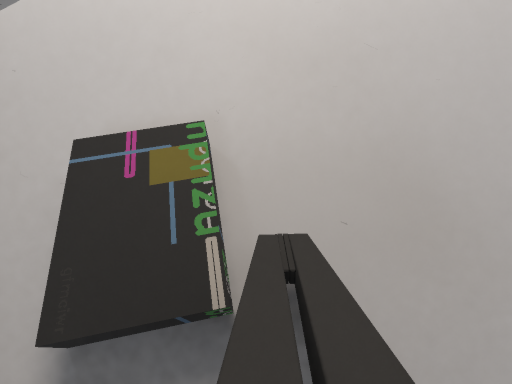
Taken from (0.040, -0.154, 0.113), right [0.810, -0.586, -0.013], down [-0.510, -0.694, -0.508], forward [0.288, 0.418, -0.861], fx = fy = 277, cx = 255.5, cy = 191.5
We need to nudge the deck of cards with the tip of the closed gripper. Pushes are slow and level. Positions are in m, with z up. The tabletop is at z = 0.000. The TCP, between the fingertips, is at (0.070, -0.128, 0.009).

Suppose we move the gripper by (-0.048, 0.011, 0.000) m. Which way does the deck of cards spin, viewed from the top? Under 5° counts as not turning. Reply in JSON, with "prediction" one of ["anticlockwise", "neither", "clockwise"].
{"prediction": "clockwise"}
